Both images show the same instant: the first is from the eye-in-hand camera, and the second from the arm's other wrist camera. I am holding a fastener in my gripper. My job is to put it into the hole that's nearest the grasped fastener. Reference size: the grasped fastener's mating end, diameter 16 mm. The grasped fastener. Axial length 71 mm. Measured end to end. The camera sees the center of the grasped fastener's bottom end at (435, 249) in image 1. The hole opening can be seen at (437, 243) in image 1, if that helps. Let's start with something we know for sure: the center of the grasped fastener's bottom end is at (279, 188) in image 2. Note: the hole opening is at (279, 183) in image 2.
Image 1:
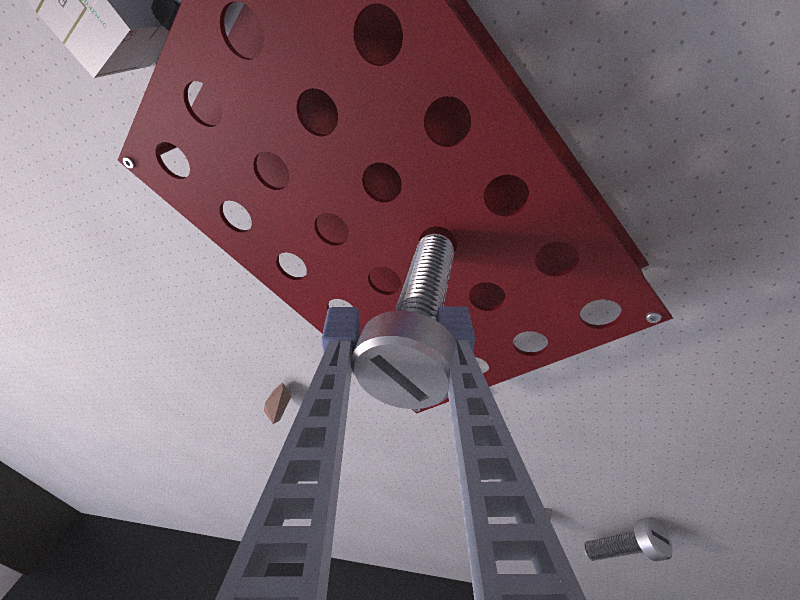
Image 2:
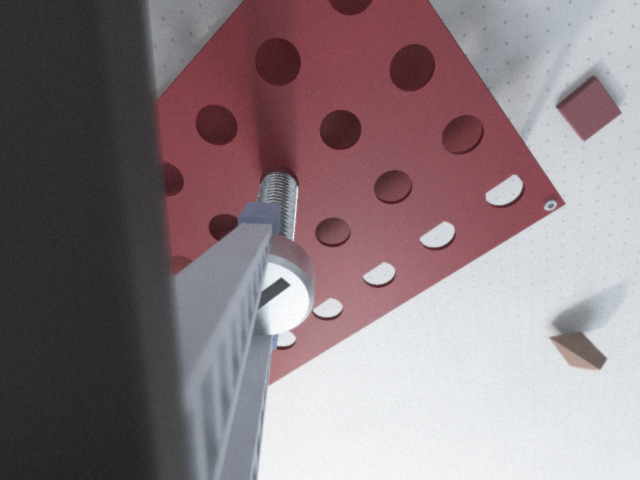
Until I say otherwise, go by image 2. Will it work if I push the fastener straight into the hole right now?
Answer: Yes. It's lined up and straight, so slide it straight in.

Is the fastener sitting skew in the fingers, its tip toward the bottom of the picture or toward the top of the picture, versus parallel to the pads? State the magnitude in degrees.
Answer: Up, 12.7°

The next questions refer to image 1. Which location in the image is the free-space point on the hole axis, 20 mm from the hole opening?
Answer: (429, 269)

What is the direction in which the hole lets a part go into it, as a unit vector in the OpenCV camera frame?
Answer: [0.24, -0.61, 0.75]

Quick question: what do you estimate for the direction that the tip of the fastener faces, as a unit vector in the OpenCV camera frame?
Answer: [0.21, -0.62, 0.76]

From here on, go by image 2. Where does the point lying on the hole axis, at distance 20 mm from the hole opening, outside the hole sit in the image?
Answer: (275, 207)

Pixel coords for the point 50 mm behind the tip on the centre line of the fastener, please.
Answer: (267, 256)

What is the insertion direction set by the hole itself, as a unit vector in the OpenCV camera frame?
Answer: [0.00, -0.57, 0.82]

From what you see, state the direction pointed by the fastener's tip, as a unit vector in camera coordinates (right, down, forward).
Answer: [0.00, -0.55, 0.84]

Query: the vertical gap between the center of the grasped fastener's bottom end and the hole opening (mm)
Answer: 4.2 mm

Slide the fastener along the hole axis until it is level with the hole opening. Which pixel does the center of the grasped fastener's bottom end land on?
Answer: (280, 183)

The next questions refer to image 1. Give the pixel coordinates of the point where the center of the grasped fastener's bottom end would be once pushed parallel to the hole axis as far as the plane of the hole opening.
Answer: (437, 244)
